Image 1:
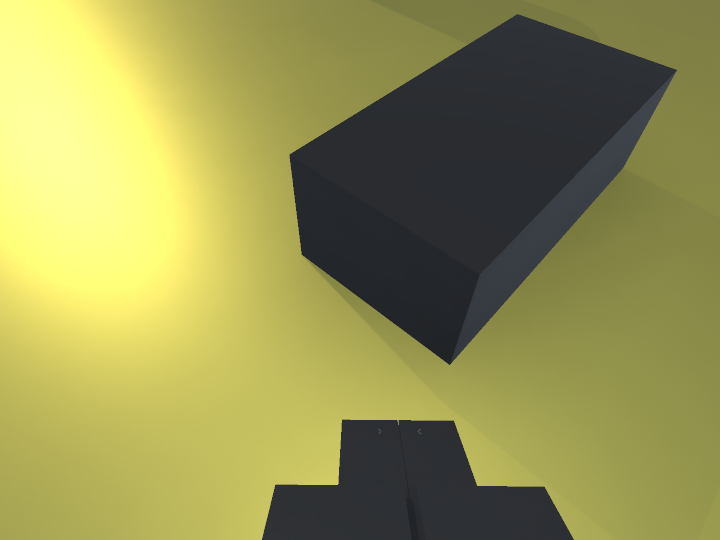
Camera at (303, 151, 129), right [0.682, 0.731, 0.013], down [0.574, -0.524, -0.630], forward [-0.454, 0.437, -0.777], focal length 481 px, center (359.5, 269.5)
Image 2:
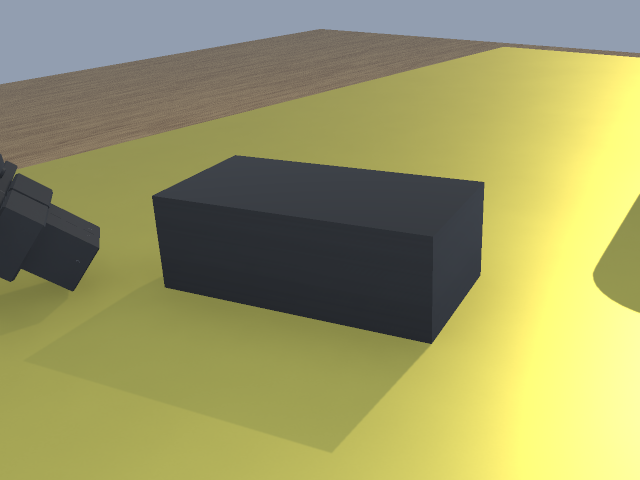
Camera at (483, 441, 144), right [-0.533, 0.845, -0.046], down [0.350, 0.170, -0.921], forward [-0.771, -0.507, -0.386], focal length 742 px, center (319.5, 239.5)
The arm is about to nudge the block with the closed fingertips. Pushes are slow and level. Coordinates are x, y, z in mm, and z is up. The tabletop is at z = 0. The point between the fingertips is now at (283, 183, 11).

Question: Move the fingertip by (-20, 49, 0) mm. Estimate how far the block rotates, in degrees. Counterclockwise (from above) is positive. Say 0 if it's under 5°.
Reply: 0
